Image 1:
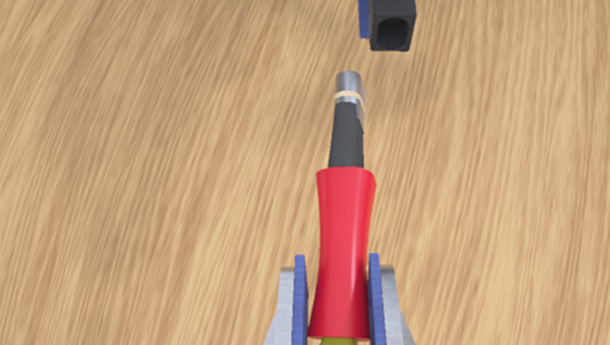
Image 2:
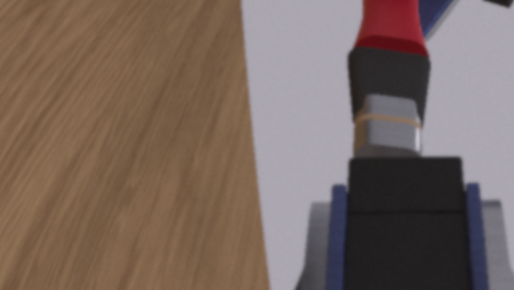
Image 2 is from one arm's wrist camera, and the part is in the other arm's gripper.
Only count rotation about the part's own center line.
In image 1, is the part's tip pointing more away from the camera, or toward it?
away
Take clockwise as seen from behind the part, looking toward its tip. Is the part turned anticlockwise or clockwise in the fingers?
anticlockwise
